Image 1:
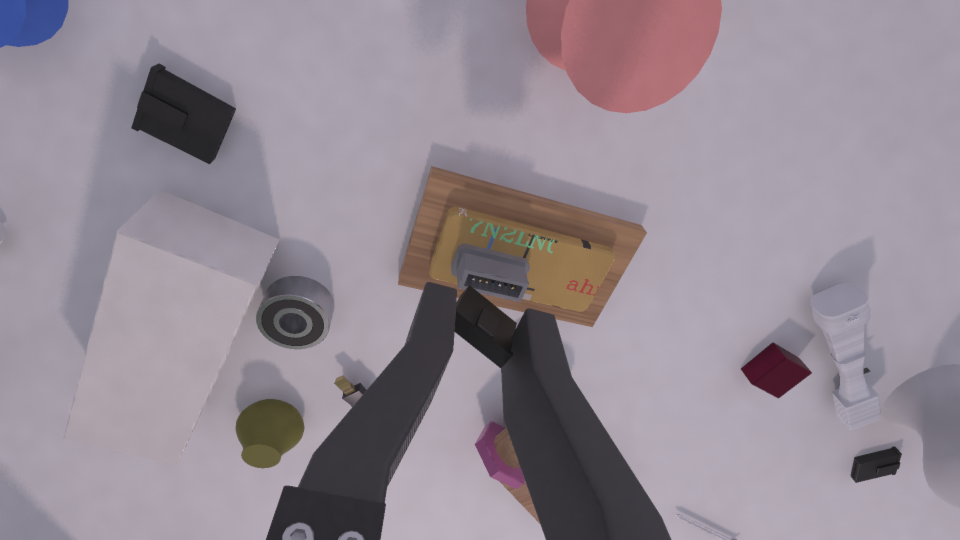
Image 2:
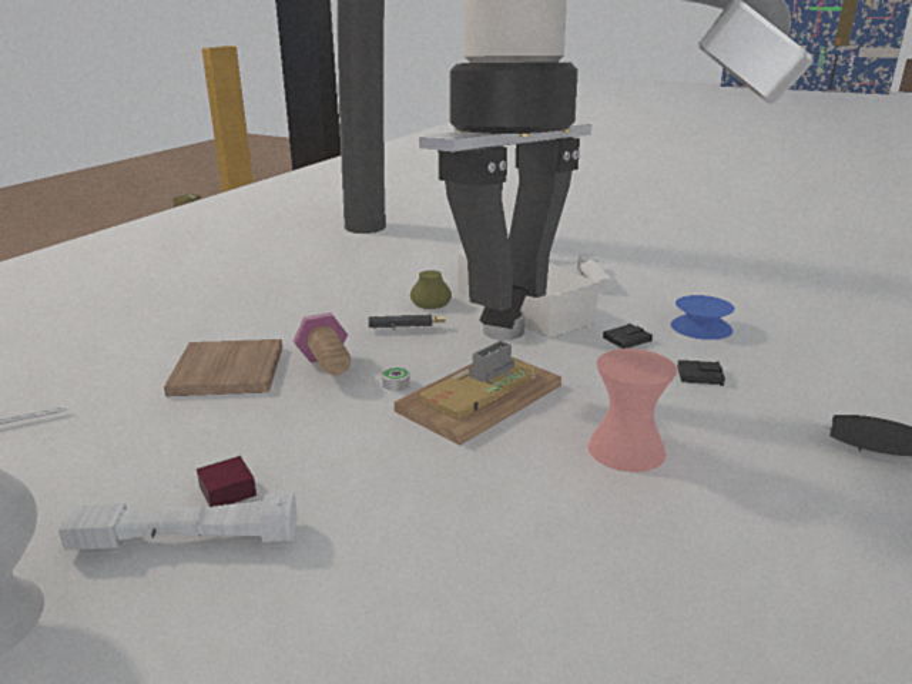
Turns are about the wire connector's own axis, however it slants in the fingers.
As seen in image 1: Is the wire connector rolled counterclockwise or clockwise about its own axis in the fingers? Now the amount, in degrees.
20° clockwise
